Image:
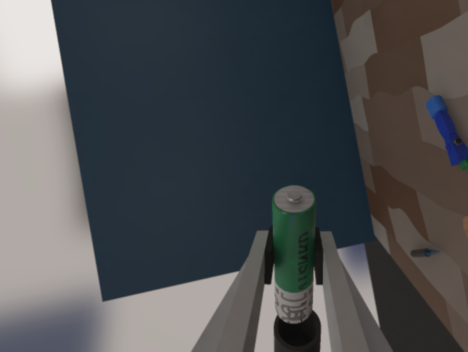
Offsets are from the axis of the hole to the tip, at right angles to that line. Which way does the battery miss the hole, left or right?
left
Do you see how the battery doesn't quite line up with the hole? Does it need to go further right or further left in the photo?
It needs to go further right.
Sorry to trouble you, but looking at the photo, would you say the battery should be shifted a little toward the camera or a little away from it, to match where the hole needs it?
toward
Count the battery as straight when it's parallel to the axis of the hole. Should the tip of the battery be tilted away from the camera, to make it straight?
No
